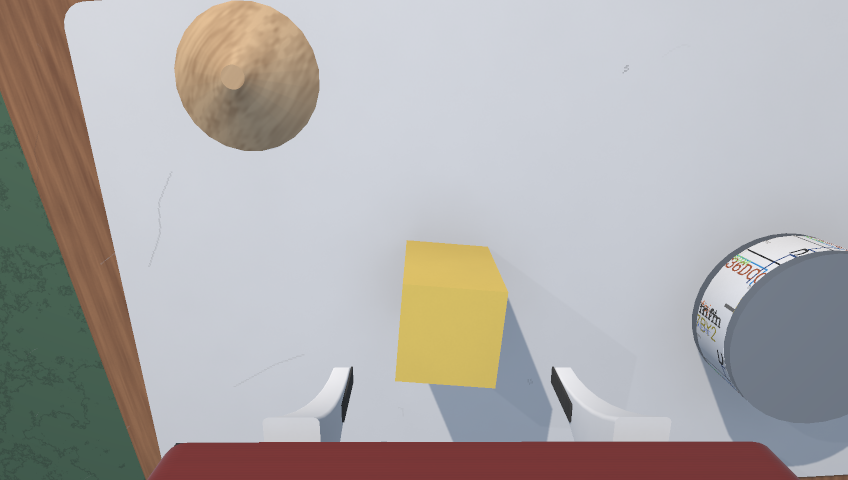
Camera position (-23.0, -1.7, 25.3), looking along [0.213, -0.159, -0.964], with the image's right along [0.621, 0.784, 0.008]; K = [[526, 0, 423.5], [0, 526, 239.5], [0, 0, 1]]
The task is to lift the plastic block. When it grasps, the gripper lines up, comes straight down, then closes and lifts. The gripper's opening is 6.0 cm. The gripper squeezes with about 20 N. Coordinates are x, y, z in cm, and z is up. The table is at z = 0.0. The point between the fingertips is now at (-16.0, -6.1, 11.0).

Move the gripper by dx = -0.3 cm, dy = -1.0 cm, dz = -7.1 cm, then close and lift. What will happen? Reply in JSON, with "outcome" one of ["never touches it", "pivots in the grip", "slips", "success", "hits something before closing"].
{"outcome": "hits something before closing"}

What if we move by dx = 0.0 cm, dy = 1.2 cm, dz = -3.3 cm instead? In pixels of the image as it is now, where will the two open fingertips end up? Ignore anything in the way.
(389, 308) and (555, 308)

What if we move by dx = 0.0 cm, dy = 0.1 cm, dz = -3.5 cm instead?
(366, 324) and (529, 324)

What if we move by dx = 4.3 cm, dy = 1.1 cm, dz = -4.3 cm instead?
(457, 379) and (608, 379)

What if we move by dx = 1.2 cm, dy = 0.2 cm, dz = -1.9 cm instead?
(387, 368) and (562, 368)
